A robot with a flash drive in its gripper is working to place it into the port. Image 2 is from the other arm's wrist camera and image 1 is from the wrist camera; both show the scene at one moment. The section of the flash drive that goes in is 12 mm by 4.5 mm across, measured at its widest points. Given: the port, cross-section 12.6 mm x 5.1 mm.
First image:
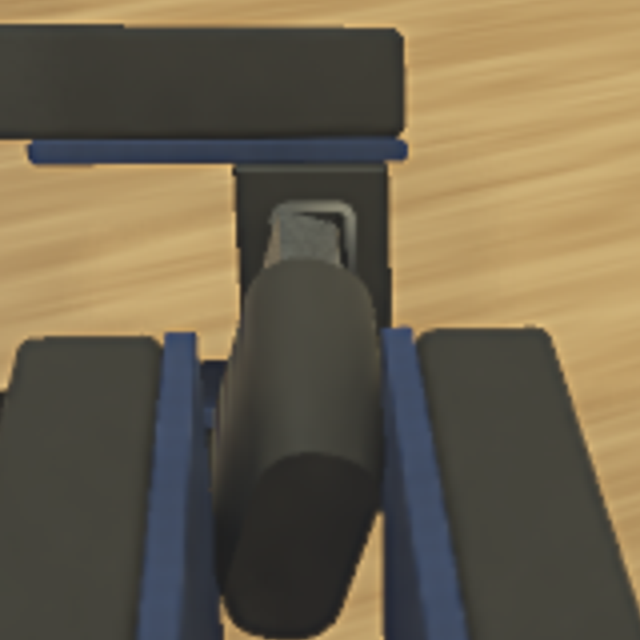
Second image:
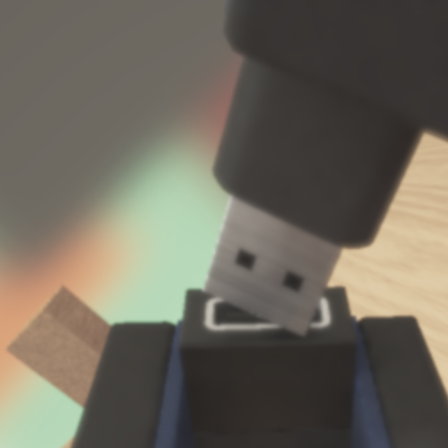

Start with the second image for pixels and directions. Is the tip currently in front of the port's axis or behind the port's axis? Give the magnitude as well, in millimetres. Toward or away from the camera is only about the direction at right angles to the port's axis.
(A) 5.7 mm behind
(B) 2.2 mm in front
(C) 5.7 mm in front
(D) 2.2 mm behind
B

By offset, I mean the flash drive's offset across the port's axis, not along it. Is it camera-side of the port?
Yes.

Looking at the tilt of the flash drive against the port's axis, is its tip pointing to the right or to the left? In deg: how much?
20 deg left

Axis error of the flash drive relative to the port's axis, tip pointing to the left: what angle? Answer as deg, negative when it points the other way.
20

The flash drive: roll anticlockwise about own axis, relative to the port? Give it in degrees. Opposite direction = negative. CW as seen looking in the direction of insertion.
-17

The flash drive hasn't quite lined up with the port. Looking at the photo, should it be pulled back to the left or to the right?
It should be pulled back to the right.

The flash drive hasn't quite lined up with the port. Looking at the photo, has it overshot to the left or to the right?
It has overshot to the left.

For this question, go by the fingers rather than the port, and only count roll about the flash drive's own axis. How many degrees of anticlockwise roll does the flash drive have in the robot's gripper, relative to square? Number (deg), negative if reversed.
-17
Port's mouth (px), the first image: [316, 294]
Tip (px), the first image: [288, 285]
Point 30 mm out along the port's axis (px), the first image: [327, 360]
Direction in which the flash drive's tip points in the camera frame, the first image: [-0.13, -0.63, 0.77]
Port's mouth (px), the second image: [268, 312]
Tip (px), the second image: [258, 306]
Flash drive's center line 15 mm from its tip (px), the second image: [304, 180]
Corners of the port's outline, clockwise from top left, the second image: [213, 301], [320, 299], [324, 323], [211, 326]
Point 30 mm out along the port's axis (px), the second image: [253, 10]
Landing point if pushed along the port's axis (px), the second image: [259, 323]
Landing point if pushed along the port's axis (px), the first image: [287, 282]

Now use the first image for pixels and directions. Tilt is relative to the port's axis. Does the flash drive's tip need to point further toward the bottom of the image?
Yes

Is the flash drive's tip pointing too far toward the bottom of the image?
No
